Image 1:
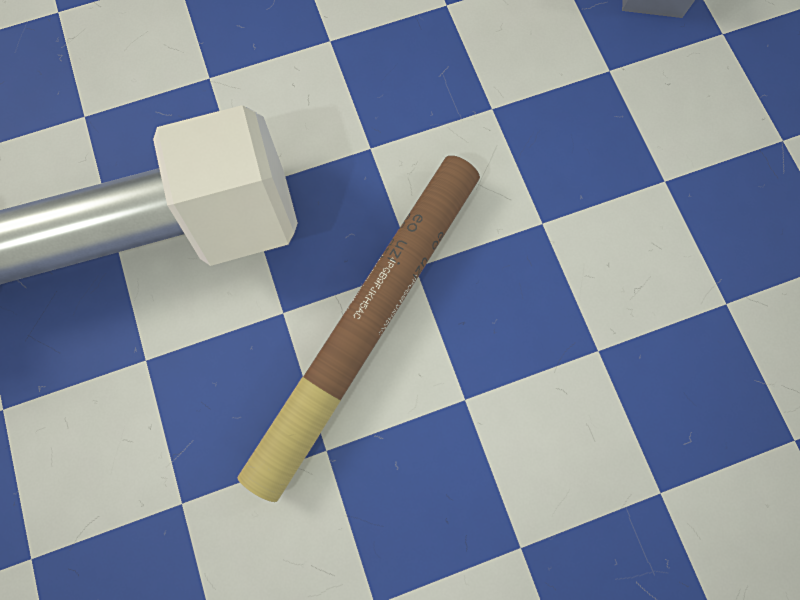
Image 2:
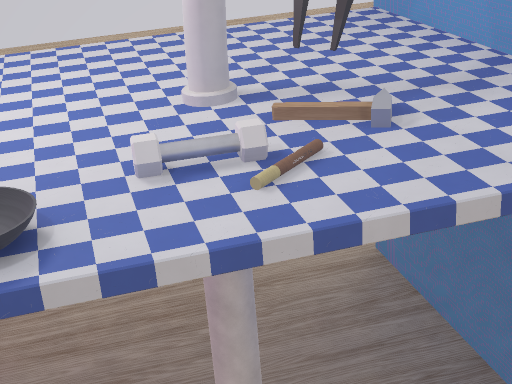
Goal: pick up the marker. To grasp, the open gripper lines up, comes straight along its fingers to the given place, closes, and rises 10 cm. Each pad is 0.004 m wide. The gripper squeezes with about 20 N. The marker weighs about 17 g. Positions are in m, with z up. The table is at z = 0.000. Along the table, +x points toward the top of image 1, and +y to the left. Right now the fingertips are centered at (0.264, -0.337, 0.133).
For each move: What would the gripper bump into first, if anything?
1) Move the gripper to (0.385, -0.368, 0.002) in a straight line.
The hammer
